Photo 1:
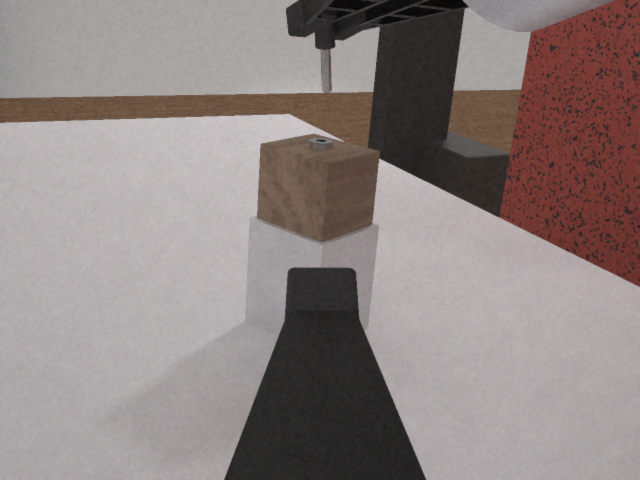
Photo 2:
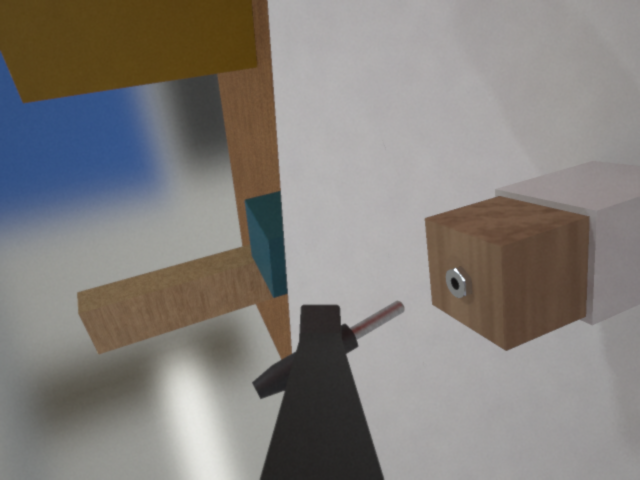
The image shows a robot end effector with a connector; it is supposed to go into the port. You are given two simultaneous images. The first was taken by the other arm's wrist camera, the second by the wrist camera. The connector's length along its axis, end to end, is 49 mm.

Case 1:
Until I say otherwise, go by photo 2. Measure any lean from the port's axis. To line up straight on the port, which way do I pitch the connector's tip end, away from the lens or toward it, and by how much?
Away from the lens, 5.1°
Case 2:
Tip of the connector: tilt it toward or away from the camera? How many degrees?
Away, 5.1°
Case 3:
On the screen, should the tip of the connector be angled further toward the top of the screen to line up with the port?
No
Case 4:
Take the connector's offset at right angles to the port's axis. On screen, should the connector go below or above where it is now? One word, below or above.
above
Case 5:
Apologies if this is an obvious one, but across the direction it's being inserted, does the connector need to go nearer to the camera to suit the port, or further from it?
further
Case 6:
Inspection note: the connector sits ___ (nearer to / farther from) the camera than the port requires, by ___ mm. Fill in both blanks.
Nearer to, 0.8 mm
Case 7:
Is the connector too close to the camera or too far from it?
Too close
